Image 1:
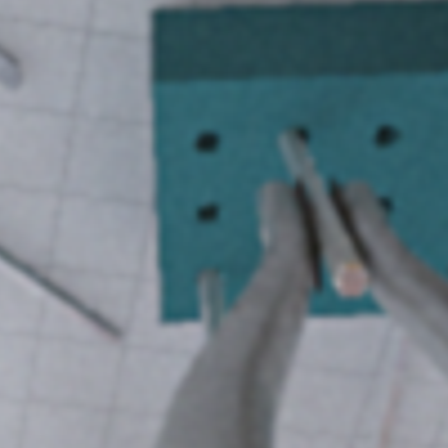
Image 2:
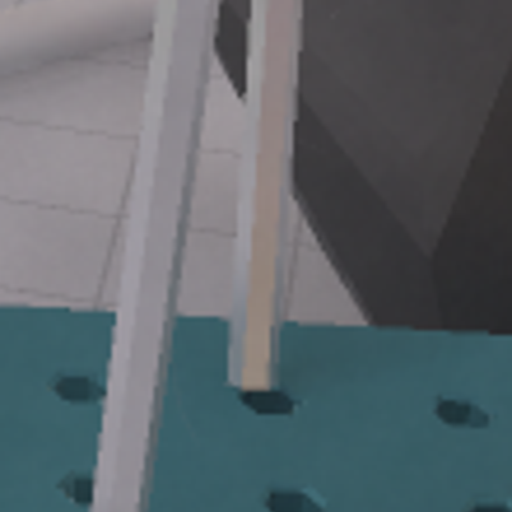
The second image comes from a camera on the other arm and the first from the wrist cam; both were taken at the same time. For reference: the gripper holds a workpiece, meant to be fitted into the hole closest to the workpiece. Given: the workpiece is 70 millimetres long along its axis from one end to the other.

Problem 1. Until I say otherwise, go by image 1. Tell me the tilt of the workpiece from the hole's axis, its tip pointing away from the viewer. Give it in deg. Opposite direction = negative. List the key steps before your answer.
If it were straight, the workpiece would be seen about 34° from end-on
It's seen about 14° from end-on
Its rear end leans 34 - 14 = 20° toward the viewer, so its tip points away from the viewer
Answer: 20

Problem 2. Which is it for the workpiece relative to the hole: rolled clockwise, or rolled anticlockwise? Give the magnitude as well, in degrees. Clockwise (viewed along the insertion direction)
Hard to tell from this view: somewhere between 27 degrees clockwise and 8 degrees anticlockwise. I'd look again from closer, or from another side.
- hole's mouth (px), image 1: [297, 140]
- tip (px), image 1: [289, 140]
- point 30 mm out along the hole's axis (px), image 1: [322, 249]
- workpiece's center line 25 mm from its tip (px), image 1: [305, 177]
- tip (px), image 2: [251, 386]
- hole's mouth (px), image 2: [269, 398]
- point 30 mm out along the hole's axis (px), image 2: [320, 86]
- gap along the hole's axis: 0.7 mm
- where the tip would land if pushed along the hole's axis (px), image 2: [250, 393]
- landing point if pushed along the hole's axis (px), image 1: [288, 138]
